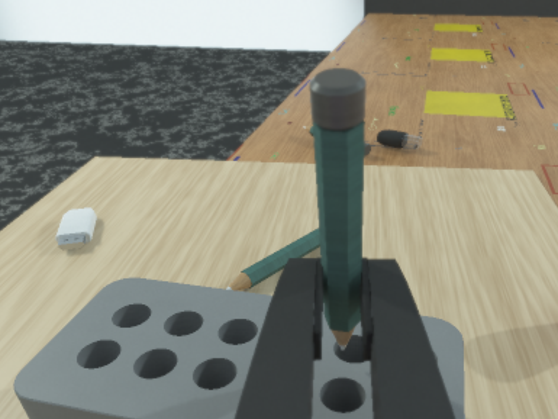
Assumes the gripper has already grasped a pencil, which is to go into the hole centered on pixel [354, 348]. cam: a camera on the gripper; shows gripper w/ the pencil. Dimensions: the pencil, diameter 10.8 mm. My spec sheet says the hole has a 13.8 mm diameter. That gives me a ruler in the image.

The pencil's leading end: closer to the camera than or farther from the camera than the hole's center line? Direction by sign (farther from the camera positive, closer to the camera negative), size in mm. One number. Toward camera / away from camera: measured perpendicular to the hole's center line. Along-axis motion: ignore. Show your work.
Bottom at (342, 349), hole at (354, 348)
Gap along the axis ≈ 6.5 mm
Pushed straight in, it lands at (342, 363)
Its miss has a component of 15.8 px closer to the camera
Scale that way ≈ 2.14 px/mm
Offset = 15.8 / 2.14 = 7.4 mm
Final answer: -7.4
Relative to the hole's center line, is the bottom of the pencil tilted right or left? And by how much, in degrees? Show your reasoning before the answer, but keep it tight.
Bottom at (342, 349)
50 mm back along its center line: (340, 224)
If it were straight, that would be at (347, 204)
The difference has a component of 5.2 px left
At about 4.05 px/mm, that's 5.2 / 4.05 = 1.3 mm
Its upper end leans asin(1.3 / 50) = 1° that way, so its bottom points right
Final answer: right, 1 degree
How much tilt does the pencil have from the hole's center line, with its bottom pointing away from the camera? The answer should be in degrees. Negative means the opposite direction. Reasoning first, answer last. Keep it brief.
If it were straight, the pencil would be seen about 47° from end-on
It's seen about 36° from end-on
Its upper end leans 47 - 36 = 11° closer to the camera, so its bottom points farther from the camera
Final answer: 11
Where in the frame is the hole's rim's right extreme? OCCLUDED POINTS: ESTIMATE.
(374, 349)
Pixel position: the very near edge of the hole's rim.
(353, 363)
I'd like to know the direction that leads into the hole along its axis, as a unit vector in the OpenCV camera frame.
[0.01, 0.82, 0.58]
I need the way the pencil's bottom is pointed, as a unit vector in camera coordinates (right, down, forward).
[0.05, 0.69, 0.72]
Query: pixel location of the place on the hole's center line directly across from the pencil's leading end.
(354, 333)
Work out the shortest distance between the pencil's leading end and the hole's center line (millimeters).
8.2 mm
